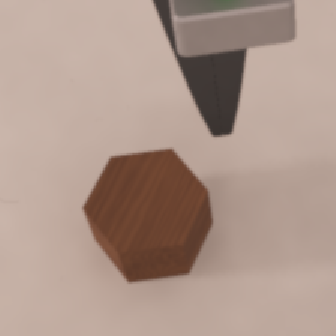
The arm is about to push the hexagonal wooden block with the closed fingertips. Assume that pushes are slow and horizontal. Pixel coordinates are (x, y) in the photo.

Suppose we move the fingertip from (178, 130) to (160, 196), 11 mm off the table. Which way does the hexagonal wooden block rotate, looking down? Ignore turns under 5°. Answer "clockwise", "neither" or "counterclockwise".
neither
